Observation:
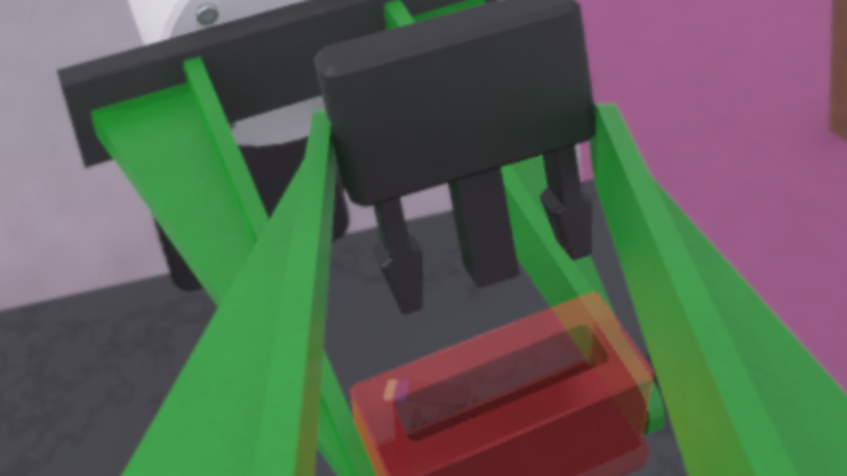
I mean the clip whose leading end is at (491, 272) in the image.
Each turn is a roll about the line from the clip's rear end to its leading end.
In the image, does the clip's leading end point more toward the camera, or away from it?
Away
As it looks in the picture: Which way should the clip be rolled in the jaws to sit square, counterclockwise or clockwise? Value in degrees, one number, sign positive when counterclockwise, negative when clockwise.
-14
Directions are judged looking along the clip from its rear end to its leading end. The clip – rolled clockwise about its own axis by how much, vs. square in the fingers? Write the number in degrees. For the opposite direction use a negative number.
-14
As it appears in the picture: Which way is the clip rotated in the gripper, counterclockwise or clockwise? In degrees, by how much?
Counterclockwise, 14°
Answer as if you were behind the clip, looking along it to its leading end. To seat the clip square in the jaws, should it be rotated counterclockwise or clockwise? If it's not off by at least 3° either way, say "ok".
Clockwise
